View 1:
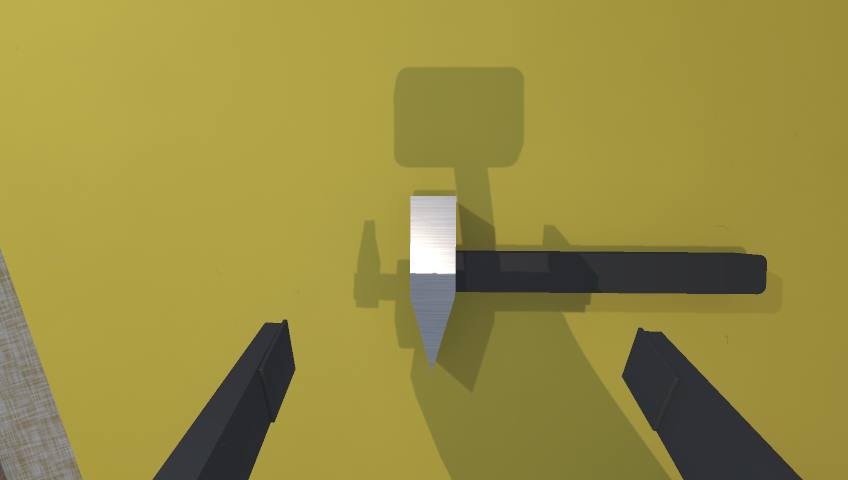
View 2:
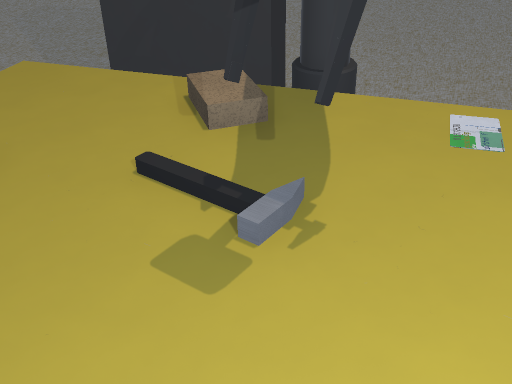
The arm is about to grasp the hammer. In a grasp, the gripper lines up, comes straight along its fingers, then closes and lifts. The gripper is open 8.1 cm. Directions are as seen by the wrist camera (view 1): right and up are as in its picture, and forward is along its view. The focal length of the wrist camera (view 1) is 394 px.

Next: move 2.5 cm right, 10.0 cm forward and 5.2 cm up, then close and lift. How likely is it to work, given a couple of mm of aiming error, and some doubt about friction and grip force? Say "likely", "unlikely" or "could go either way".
could go either way
